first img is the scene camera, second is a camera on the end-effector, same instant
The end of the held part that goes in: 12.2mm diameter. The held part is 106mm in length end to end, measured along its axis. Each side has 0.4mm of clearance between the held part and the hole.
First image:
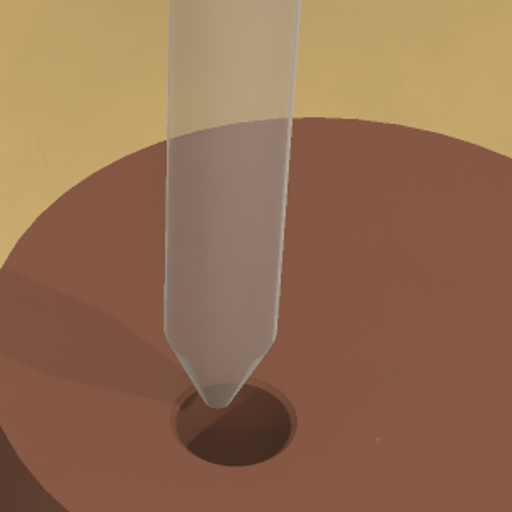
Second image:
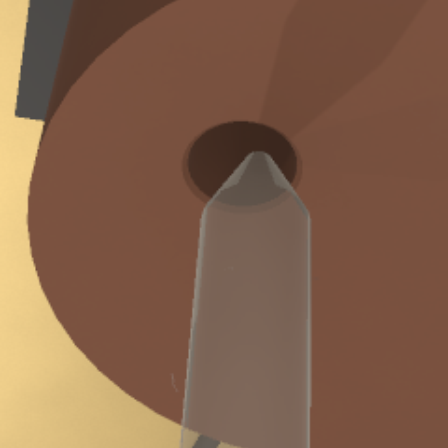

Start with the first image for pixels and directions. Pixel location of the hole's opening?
(233, 419)
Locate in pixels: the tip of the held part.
(217, 398)
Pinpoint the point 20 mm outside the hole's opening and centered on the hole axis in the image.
(240, 286)
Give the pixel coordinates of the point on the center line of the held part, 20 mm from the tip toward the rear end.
(223, 264)
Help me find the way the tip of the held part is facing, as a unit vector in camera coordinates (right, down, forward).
[0.00, 0.70, 0.72]
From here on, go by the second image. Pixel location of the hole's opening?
(242, 168)
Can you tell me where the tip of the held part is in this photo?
(258, 161)
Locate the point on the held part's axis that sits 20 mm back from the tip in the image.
(253, 282)
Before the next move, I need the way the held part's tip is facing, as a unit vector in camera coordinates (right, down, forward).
[-0.02, -0.55, 0.84]
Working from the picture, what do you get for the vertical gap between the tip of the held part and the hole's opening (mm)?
1
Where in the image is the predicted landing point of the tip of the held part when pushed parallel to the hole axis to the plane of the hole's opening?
(259, 155)
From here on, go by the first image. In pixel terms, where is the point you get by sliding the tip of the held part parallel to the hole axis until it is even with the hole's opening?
(216, 405)
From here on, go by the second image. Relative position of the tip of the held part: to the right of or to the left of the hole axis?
Right
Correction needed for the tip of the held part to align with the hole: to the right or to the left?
Left
